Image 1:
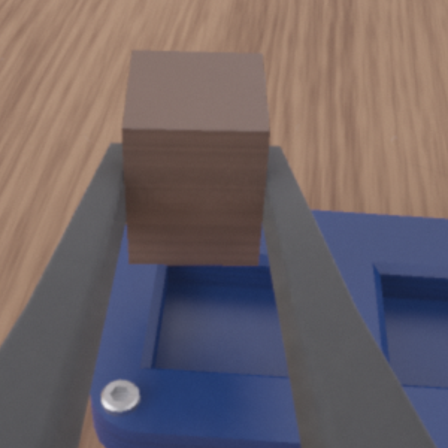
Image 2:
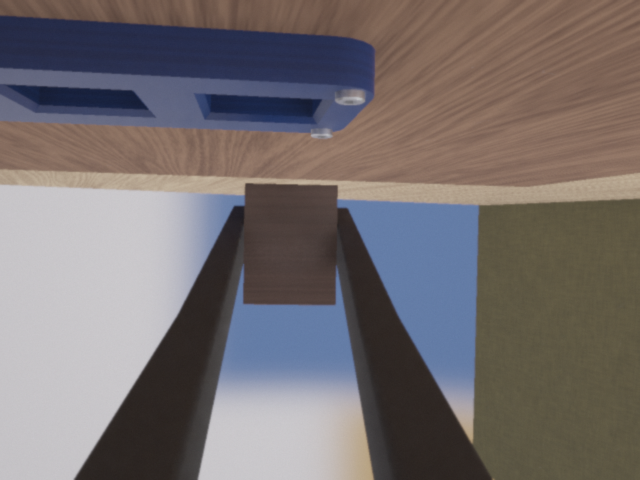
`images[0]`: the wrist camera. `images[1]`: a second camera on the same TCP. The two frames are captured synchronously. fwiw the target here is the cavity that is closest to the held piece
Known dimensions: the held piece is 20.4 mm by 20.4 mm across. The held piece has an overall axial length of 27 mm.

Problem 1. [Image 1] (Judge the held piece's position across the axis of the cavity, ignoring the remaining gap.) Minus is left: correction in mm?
6.9 mm
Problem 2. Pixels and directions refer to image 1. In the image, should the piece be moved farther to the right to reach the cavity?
Yes
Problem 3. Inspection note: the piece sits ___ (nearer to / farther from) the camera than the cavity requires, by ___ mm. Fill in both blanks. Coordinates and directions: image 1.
Farther from, 3.8 mm
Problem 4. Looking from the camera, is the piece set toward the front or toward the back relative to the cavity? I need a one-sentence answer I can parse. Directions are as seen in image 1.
It is set toward the back.
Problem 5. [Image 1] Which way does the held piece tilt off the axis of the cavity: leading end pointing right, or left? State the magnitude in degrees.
0°
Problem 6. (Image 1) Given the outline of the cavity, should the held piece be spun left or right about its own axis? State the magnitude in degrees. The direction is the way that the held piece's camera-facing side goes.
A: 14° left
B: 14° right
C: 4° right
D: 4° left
D
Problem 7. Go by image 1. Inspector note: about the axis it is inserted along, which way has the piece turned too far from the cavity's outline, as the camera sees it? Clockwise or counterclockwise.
counterclockwise
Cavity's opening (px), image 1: [231, 309]
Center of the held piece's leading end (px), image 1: [194, 221]
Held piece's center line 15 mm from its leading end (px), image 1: [195, 150]
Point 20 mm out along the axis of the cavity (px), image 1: [236, 226]
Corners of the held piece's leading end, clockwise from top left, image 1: [136, 181], [253, 183], [258, 266], [128, 264]
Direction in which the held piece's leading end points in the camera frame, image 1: [-0.05, 0.76, 0.65]
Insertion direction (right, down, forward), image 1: [-0.05, 0.76, 0.65]
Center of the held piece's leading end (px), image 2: [291, 187]
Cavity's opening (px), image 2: [263, 110]
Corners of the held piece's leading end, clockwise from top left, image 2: [244, 182], [337, 185], [331, 191], [251, 189]
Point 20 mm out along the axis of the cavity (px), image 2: [261, 198]
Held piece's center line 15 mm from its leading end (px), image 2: [290, 250]
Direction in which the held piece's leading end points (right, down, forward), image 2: [0.02, -1.00, -0.02]
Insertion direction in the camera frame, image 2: [0.02, -1.00, -0.02]
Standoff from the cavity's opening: 17.1 mm
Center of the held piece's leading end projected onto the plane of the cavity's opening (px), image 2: [292, 115]
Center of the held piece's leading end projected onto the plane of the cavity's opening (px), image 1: [193, 291]
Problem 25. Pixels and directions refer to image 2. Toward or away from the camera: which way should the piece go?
Toward the camera
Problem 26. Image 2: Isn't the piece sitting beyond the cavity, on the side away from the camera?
Yes
